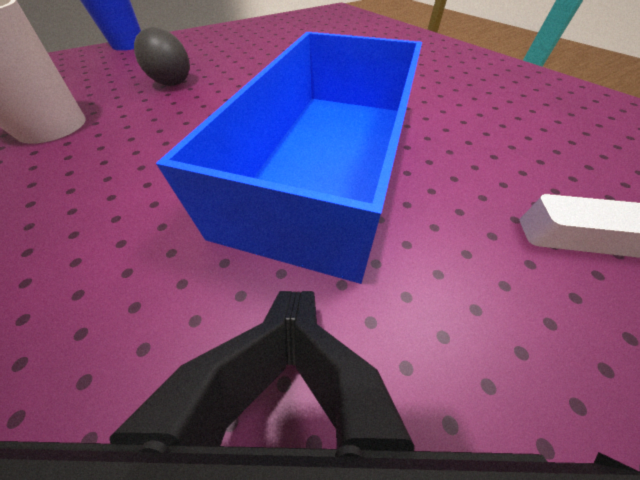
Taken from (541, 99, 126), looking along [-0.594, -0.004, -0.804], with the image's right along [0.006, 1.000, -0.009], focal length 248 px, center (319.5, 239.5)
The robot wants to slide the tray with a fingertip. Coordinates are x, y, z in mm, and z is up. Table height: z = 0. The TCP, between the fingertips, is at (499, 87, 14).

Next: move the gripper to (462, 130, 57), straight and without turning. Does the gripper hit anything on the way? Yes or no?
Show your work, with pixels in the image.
Path of the gripper's tip: (297, 311) to (396, 183)
Height above the table: 14 mm to 57 mm
After 33 mm, a finger hits the tray at (357, 234).
Answer: Yes
